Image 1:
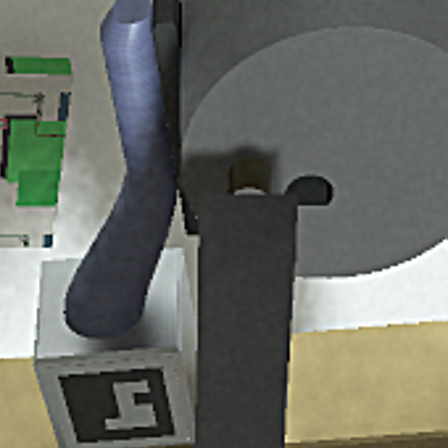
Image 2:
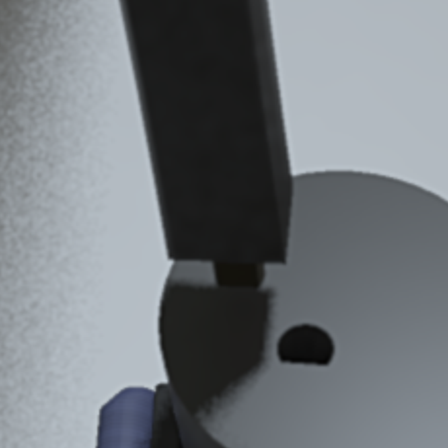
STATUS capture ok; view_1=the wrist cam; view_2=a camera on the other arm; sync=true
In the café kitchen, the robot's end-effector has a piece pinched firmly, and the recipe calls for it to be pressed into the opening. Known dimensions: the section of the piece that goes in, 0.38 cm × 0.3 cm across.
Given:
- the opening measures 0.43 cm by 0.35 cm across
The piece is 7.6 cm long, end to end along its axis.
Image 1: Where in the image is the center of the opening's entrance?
[309, 194]
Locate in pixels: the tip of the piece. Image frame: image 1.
[250, 172]
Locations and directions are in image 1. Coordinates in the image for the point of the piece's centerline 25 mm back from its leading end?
[242, 398]
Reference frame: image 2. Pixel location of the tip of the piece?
[240, 275]
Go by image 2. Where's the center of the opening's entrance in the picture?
[305, 348]
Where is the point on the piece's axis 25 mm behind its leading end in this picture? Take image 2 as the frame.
[197, 4]
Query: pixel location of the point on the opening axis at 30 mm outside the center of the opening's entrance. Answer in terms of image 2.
[307, 41]
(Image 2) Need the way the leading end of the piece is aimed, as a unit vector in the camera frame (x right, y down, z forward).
[0.04, 0.47, 0.88]
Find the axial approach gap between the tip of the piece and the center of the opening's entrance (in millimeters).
2 mm
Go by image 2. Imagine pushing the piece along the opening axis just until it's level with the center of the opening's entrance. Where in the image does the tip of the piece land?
[241, 291]
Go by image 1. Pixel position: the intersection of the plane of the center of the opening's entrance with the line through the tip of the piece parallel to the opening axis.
[250, 155]
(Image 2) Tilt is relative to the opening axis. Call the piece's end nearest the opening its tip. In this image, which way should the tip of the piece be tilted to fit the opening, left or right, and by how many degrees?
Left, 2 degrees
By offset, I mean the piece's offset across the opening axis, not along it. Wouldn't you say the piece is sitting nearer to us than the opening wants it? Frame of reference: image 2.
No
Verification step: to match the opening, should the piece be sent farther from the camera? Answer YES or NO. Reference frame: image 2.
NO
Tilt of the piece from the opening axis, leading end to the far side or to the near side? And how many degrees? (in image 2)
near side, 1 degree
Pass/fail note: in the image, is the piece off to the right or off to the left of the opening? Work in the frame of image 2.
Off to the left
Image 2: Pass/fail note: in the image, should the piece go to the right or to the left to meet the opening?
To the right
